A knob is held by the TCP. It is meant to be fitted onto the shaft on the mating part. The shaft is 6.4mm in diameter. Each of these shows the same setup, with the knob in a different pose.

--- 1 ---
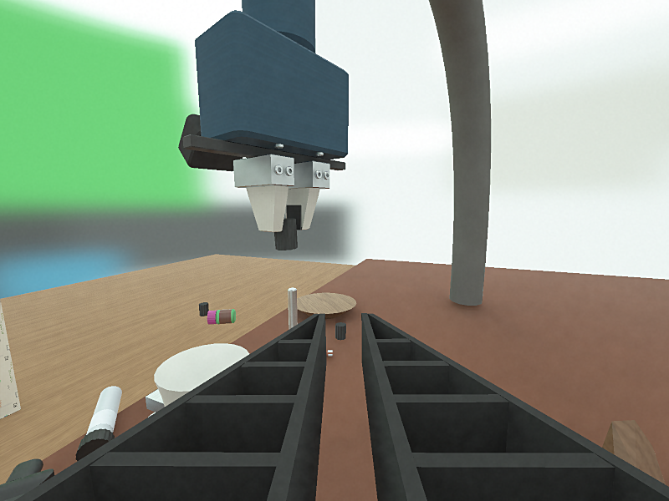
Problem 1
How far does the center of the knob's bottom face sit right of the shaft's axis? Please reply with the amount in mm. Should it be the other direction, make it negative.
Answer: -3.0
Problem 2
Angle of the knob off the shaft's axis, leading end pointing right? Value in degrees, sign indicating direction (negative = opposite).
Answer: 3
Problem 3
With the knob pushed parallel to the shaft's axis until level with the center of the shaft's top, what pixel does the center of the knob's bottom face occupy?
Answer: x=287, y=289

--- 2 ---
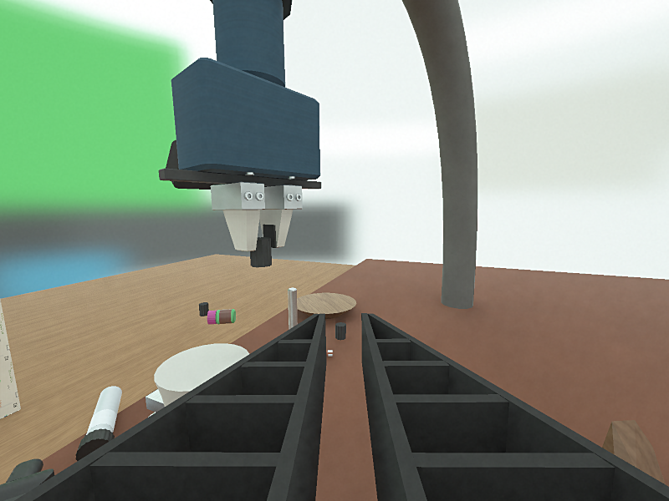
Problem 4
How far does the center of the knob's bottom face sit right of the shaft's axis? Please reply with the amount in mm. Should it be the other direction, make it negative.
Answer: -21.4
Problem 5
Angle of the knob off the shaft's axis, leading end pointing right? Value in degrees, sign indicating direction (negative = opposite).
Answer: 0
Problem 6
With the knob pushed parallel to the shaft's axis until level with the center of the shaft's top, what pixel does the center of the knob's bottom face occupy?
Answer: x=262, y=285

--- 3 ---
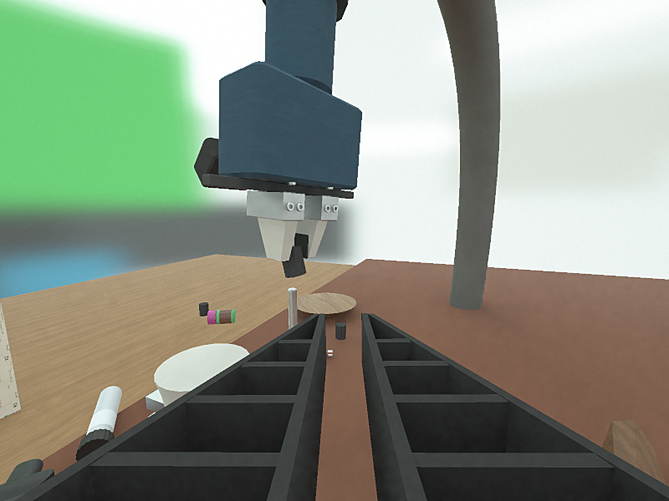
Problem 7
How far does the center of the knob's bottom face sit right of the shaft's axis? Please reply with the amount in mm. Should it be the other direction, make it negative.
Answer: 3.0
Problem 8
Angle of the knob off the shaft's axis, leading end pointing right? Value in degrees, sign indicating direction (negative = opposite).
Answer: 11
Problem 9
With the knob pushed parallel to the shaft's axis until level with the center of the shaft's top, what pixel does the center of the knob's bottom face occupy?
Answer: x=296, y=287

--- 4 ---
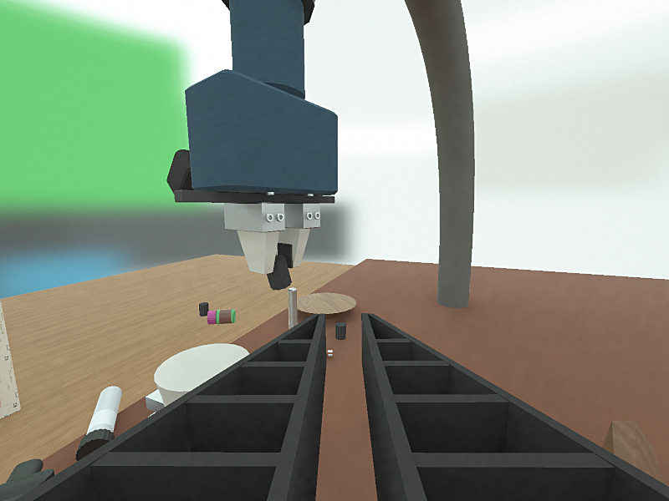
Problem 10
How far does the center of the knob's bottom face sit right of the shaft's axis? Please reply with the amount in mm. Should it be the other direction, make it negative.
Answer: -7.6
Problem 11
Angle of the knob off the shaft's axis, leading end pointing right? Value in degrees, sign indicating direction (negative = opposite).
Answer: 12
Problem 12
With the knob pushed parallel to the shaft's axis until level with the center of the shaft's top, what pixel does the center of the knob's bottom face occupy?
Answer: x=281, y=289

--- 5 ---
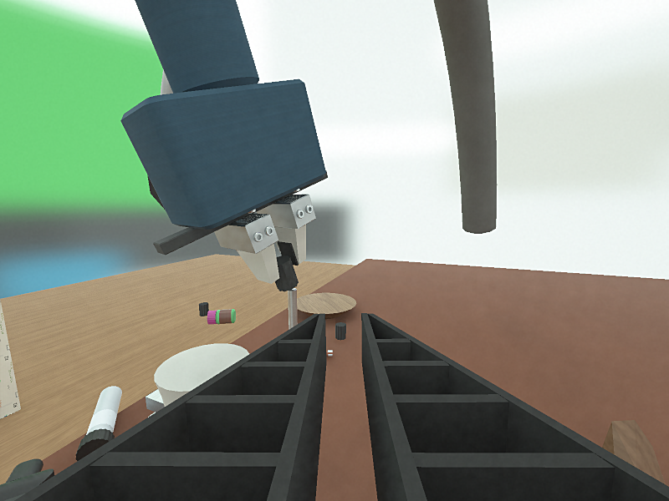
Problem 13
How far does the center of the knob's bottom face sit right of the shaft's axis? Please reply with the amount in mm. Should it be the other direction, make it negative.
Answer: -2.8
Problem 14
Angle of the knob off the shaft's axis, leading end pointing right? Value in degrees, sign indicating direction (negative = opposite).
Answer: 15
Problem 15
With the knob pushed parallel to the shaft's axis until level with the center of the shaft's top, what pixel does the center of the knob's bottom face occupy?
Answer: x=288, y=289

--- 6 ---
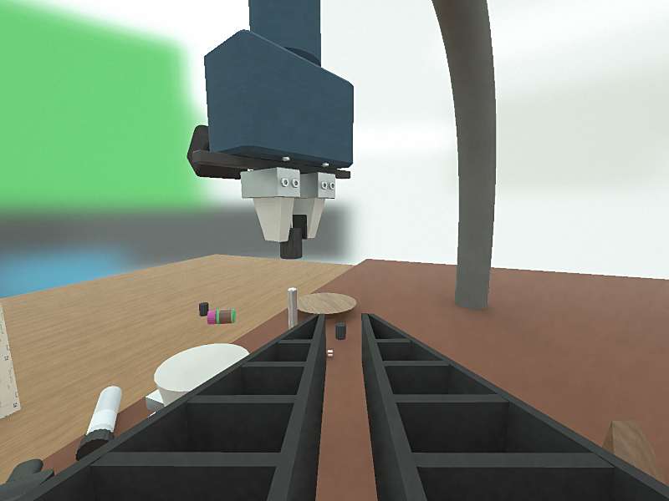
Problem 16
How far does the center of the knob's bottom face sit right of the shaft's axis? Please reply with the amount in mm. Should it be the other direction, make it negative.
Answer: 0.0
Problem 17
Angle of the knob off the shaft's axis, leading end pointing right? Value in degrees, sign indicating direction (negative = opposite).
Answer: 0
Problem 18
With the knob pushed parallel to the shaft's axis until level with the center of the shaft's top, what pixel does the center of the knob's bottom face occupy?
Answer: x=292, y=288

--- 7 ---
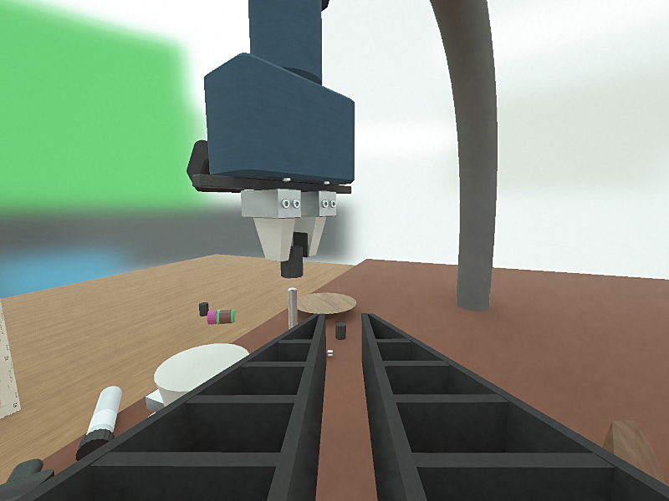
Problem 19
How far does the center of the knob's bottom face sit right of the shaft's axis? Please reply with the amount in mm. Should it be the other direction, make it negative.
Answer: 0.2
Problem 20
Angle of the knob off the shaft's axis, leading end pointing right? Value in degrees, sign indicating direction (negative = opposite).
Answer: 0
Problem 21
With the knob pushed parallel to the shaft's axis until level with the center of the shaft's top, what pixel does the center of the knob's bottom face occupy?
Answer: x=292, y=290

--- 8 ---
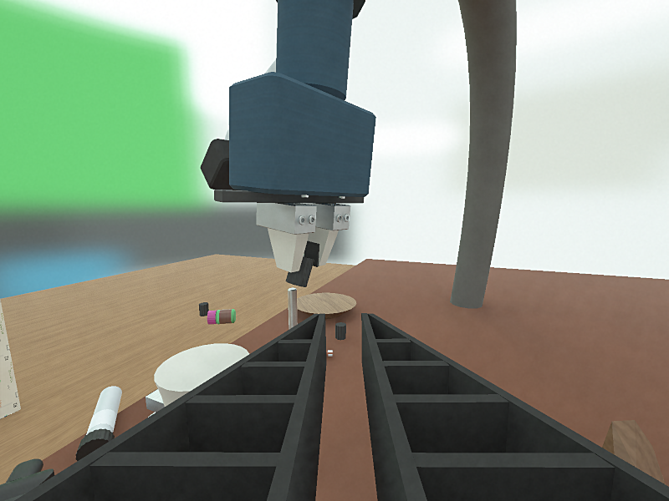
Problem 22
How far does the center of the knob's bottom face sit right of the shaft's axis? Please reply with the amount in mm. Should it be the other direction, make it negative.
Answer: 2.7
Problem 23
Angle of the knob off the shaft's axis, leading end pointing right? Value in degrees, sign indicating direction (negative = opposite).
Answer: -18
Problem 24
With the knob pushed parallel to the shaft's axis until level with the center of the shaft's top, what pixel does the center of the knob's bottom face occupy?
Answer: x=296, y=289
